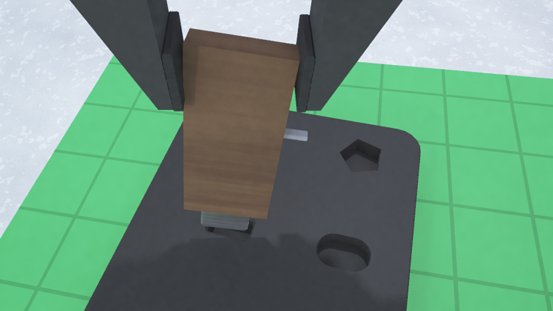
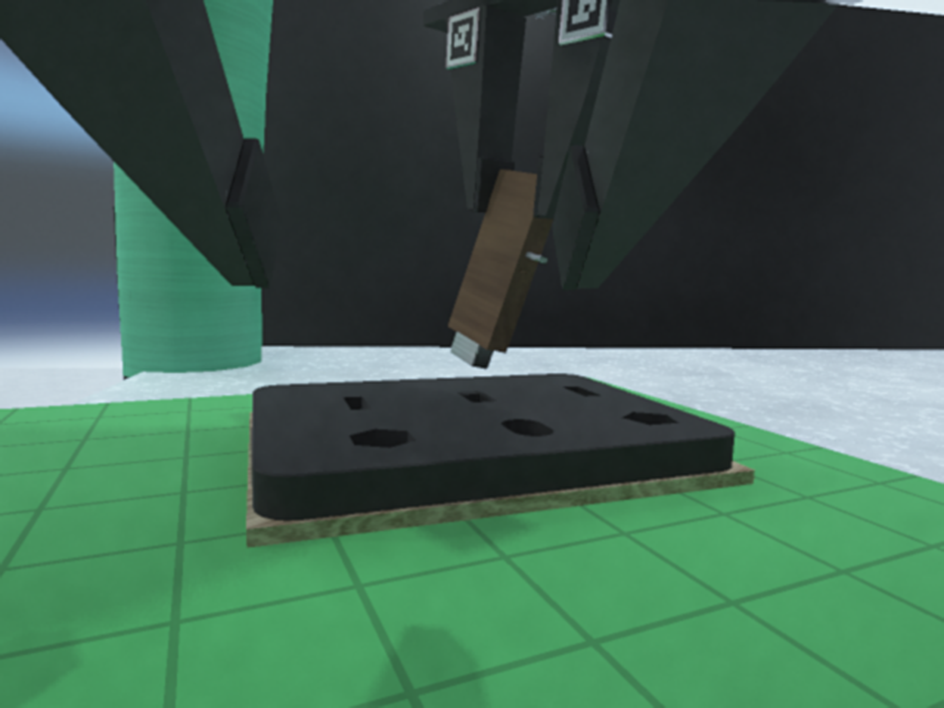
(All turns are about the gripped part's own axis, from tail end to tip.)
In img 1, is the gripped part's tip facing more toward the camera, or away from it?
Away

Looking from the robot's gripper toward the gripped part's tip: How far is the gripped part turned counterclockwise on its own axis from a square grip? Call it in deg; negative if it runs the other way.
-5
